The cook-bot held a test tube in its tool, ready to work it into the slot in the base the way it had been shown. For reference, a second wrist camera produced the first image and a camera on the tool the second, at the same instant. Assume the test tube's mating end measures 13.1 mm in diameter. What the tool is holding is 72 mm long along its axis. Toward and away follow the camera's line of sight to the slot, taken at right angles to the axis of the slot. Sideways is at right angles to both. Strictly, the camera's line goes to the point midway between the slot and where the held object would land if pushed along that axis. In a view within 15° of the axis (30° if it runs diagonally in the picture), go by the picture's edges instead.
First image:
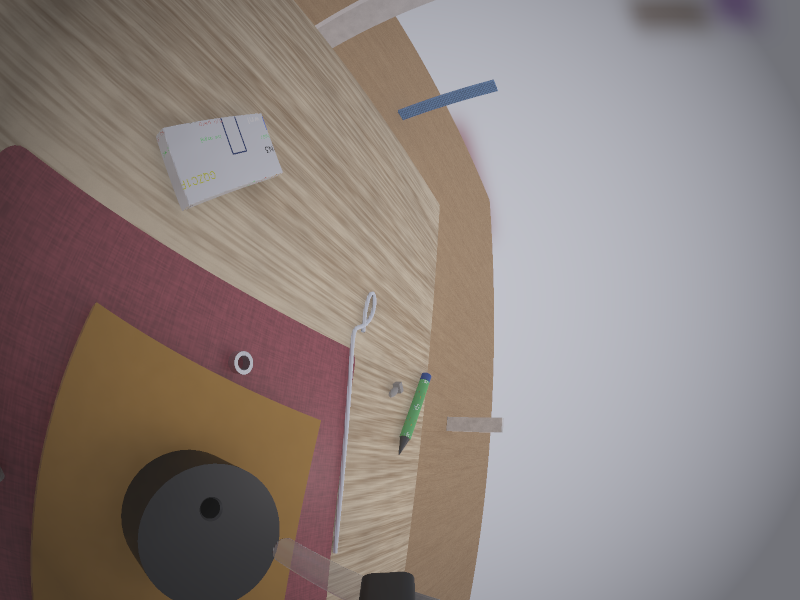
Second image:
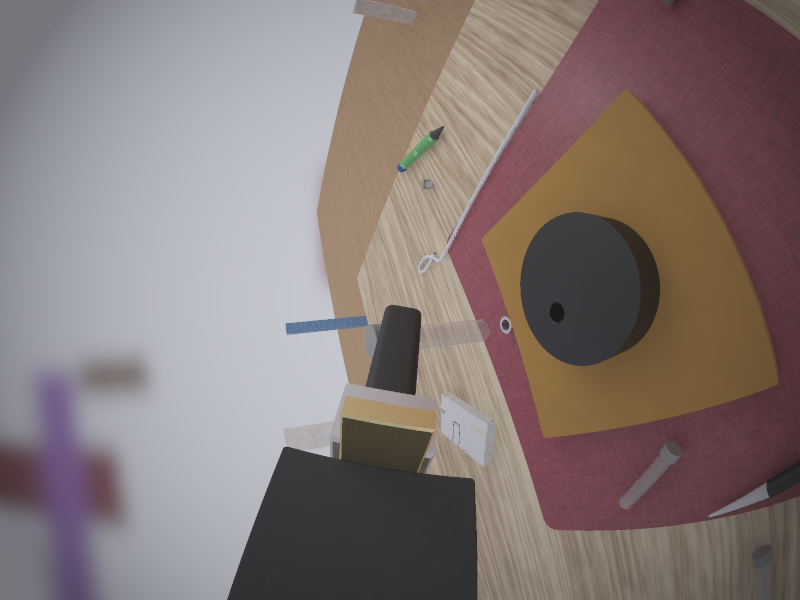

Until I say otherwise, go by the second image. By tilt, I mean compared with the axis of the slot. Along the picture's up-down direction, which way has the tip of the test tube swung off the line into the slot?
Downward
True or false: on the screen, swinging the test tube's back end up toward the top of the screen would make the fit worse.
True
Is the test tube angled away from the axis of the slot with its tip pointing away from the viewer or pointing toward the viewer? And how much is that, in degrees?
Away, 4 degrees
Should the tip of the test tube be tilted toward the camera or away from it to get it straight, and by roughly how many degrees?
Toward the camera, 4°
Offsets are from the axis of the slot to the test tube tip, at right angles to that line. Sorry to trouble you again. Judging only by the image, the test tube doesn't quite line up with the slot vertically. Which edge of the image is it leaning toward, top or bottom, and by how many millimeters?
Bottom, 3.2 mm
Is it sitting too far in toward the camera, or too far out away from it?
Too far out away from it
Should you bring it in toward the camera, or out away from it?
In toward the camera
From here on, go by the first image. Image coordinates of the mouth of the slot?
(211, 509)
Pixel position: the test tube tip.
(282, 548)
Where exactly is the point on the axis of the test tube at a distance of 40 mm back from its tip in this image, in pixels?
(354, 588)
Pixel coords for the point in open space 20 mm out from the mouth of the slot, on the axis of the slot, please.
(229, 521)
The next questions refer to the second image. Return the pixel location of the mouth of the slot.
(555, 312)
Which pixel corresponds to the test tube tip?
(483, 330)
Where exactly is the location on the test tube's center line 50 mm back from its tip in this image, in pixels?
(410, 337)
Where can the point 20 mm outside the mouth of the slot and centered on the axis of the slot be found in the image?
(537, 316)
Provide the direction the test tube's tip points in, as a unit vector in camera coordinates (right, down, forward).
[0.89, -0.02, 0.46]
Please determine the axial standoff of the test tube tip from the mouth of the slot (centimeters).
6.68 cm
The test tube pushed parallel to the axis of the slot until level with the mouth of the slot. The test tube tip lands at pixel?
(553, 317)
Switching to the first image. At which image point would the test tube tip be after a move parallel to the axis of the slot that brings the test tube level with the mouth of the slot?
(209, 503)
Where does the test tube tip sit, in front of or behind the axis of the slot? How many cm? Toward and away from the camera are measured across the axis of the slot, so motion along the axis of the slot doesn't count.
In front, 0.37 cm
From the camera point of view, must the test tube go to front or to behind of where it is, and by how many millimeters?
To behind, 3.7 mm
